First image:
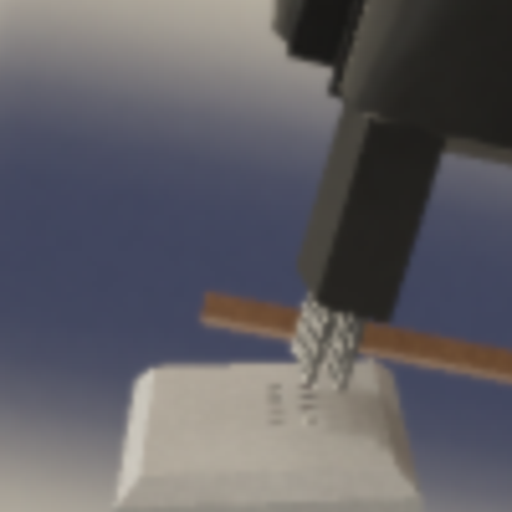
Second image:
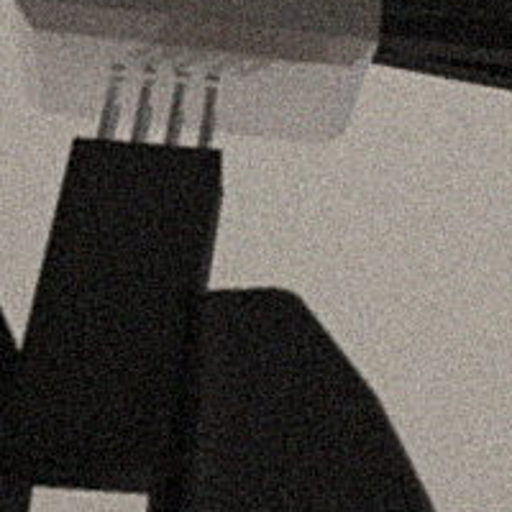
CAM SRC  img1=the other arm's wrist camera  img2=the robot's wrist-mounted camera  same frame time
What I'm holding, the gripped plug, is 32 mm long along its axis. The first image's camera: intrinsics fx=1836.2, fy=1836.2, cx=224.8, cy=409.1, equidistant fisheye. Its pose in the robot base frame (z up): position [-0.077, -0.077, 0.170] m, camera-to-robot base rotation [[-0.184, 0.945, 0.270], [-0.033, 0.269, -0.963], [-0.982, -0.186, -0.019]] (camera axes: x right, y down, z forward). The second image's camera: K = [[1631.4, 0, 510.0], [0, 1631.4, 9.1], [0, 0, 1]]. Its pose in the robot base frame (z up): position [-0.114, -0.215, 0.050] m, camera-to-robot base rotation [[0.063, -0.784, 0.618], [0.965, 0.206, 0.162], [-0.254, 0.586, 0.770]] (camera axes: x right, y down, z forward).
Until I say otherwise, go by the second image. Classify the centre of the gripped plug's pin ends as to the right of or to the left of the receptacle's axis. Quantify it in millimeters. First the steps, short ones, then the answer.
Tip at [163, 100], receptacle at [165, 78]
Gap along the axis ≈ 2.7 mm
Pushed straight in, it lands at [167, 69]
Its miss has a component of 1.7 px right
Scale that way ≈ 12.67 px/mm
Offset = 1.7 / 12.67 = 0.1 mm
Answer: right, 0.1 mm
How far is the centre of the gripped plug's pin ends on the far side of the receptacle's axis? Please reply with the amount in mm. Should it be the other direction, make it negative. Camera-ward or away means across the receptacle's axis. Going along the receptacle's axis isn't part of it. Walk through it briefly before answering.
The second image: tip at [163, 100], receptacle at [165, 78]
The first image: tip at [317, 371], receptacle at [292, 402]
Let g be the gap along the axis, d the offset away from the second image's camera, and s the offset to the right in the second image
s ≈ 0.1 mm
In the second image it looks 1.7 mm out along the axis: 0.93 g + 0.36 d = 1.7
In the first image it looks 2.1 mm across the axis (right is positive): -1.0 d - 0.01 s = 2.1
Solving: g = 2.6 mm, d = -2.1 mm
Answer: -2.1
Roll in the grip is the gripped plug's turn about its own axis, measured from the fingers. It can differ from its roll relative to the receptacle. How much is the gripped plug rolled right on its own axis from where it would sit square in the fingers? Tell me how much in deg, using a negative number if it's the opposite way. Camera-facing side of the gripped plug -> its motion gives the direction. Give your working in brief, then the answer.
Across its tip, its midline runs from [110, 95] to [216, 105]
Square in the fingers, that would run from [111, 100] to [216, 101]
So it's rolled about 7° right
Answer: 7
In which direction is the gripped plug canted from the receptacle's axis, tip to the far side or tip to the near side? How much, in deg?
far side, 18°
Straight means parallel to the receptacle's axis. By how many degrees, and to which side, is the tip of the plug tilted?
3° to the right
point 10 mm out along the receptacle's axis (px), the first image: [288, 283]
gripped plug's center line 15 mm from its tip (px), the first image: [371, 192]
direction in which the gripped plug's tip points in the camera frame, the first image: [-0.27, 0.92, 0.29]
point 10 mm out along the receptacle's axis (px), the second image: [148, 196]
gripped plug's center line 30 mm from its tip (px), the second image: [92, 447]
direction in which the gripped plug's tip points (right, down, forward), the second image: [0.02, -0.74, 0.68]
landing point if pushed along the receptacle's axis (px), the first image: [318, 402]
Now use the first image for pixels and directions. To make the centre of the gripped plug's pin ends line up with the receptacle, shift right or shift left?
left
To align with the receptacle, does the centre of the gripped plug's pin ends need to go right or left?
left
